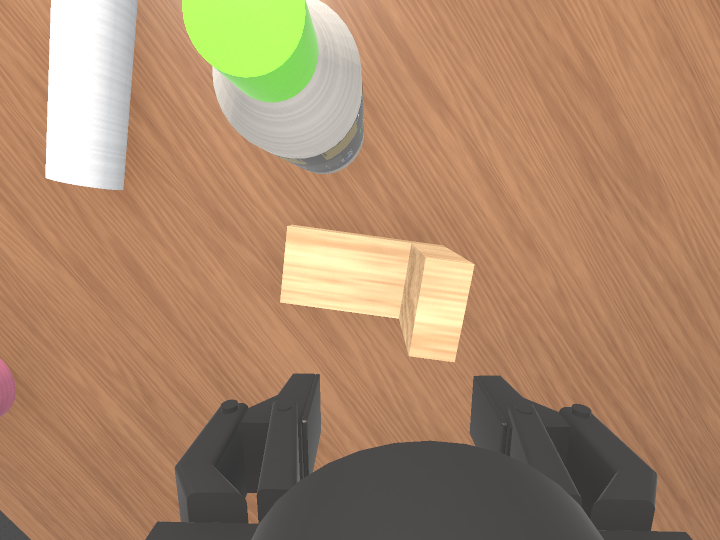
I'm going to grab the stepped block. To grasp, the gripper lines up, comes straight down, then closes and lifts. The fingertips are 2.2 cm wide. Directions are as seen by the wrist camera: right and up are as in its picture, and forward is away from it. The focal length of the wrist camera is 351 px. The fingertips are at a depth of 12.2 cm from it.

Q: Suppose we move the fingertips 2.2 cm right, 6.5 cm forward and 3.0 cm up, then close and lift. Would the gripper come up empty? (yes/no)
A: no

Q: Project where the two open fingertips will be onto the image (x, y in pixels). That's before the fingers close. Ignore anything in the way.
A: (375, 300) and (474, 301)

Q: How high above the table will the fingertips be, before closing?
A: 5.2 cm
